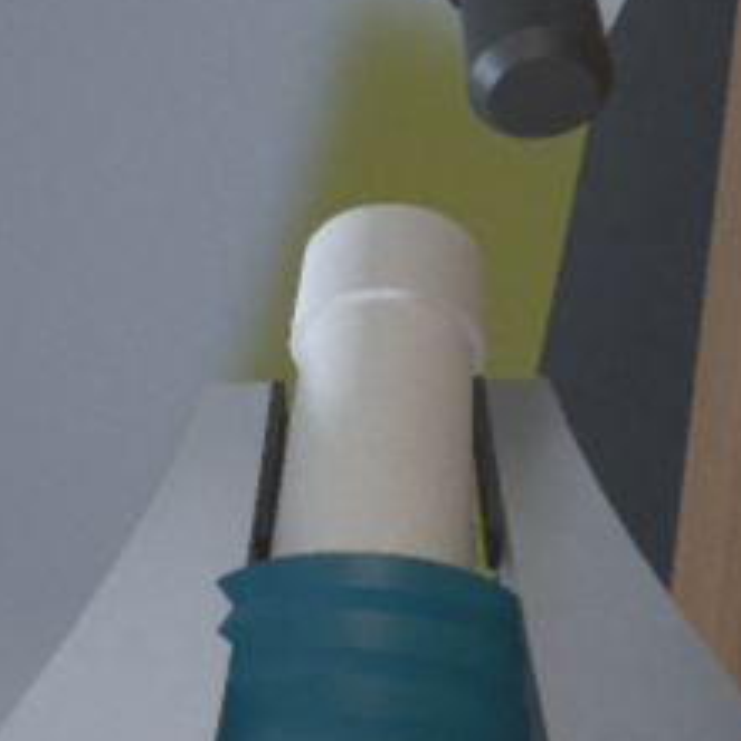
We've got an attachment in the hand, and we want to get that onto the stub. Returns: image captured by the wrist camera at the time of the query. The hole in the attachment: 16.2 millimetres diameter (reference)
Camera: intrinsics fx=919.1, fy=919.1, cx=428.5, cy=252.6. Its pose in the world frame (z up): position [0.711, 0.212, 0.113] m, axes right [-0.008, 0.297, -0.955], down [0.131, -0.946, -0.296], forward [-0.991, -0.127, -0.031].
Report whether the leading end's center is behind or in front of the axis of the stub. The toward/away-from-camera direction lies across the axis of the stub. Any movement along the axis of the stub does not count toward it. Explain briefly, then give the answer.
Leading end at [394, 267], stub at [542, 99]
Gap along the axis ≈ 6.6 mm
Pushed straight on, it lands at [394, 222]
Its miss has a component of 111.4 px away from the viewer
Scale that way ≈ 6.48 px/mm
Offset = 111.4 / 6.48 = 17.2 mm
Answer: Behind

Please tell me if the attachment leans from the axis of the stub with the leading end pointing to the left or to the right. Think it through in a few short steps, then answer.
Leading end at [394, 267]
30 mm back along its center line: [376, 515]
If it were straight, that would be at [395, 527]
The difference has a component of 16.6 px to the left
At about 11.08 px/mm, that's 16.6 / 11.08 = 1.5 mm
Its tail end leans asin(1.5 / 30) = 3° that way, so its leading end points to the right
Answer: Right

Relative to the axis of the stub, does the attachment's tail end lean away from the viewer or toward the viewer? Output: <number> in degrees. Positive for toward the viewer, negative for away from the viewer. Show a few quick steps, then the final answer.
If it were straight, the attachment would be seen about 52° from end-on
It's seen about 47° from end-on
Its tail end leans 52 - 47 = 5° toward the viewer, so its leading end points away from the viewer
Answer: 5

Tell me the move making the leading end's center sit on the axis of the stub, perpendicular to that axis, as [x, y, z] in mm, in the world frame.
[12.3, 17.6, -10.7]

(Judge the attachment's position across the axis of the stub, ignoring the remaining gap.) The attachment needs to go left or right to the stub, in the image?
Right

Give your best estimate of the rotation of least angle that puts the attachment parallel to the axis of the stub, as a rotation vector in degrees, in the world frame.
[2, 4, -4]

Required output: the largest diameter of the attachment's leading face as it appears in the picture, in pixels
179

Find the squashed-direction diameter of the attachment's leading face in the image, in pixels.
121

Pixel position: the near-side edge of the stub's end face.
[543, 56]

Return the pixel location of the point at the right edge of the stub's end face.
[597, 95]

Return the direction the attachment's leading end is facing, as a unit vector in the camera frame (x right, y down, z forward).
[0.03, -0.72, 0.69]
